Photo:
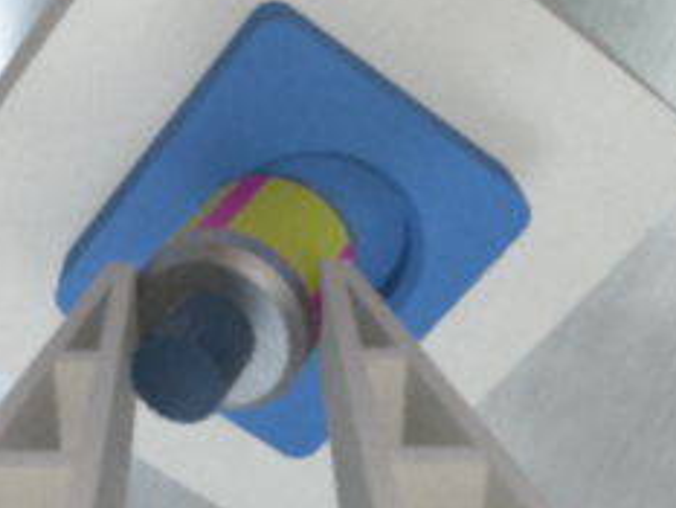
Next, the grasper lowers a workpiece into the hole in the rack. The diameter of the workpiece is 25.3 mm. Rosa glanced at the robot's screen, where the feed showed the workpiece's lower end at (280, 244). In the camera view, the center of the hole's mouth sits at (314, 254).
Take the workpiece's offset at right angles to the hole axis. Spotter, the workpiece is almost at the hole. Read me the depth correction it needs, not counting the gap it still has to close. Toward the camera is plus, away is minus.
-6.1 mm

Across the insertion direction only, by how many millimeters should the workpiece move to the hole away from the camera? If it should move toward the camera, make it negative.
+6.1 mm

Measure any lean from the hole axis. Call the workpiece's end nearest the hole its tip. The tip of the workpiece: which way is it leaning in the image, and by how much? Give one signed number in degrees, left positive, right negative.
-20°

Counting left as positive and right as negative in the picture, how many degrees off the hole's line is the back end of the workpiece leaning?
20°

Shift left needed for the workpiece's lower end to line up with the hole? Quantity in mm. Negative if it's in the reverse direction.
-5.0

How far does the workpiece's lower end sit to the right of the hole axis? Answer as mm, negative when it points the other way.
-5.0

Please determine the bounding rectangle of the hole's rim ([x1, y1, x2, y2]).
[215, 162, 412, 340]

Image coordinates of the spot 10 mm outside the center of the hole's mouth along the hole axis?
(318, 282)

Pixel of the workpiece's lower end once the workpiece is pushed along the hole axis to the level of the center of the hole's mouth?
(278, 224)
